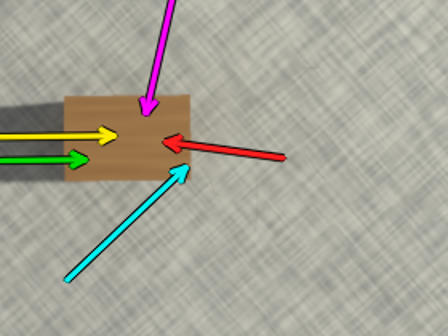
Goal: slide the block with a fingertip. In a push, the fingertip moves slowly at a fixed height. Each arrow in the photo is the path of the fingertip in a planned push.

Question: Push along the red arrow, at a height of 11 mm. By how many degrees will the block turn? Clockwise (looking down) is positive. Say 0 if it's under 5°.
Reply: 0
